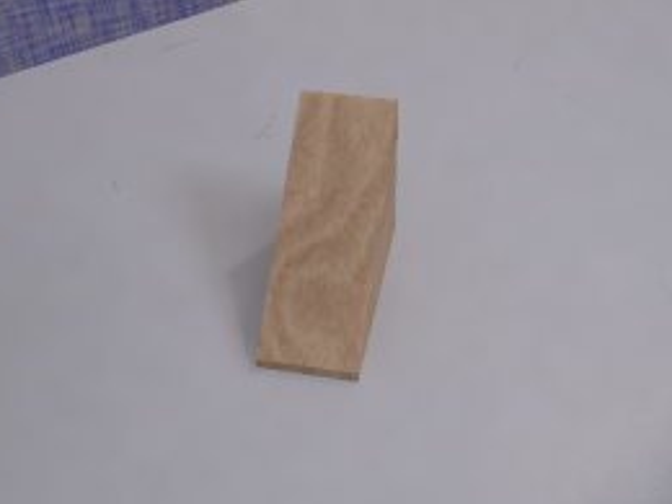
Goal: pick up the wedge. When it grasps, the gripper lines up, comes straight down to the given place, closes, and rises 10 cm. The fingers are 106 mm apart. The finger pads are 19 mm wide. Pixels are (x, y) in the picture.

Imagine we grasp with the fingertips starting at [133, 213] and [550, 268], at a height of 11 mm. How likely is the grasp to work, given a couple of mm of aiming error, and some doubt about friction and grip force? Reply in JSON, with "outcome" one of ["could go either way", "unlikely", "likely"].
{"outcome": "likely"}
